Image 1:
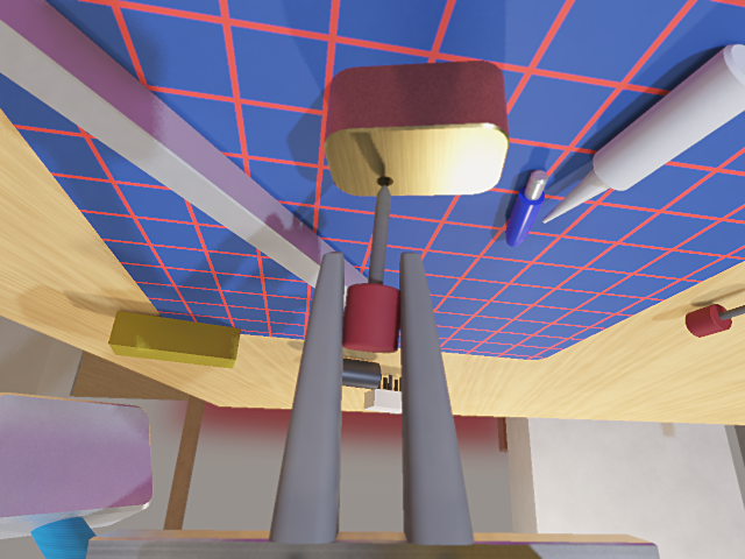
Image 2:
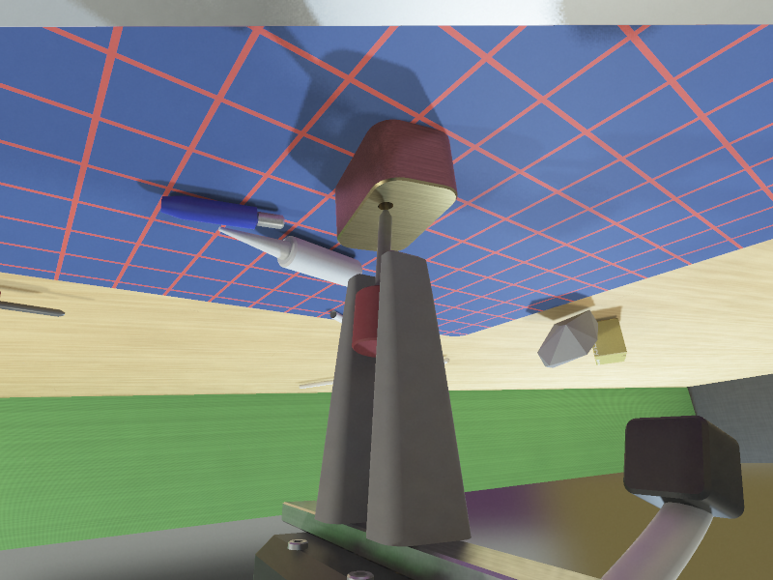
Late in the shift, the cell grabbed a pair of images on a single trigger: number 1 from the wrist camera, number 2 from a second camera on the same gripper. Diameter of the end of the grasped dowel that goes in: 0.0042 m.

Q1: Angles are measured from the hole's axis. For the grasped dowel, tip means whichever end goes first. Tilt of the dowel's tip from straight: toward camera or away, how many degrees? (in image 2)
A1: Away, 7°

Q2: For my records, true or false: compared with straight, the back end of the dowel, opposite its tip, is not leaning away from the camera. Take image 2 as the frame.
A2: True

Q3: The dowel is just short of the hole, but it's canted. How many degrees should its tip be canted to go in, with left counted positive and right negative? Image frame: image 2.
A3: +6°

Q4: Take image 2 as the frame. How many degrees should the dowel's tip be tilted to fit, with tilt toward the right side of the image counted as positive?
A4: -6°

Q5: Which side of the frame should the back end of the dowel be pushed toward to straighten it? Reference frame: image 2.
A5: Right
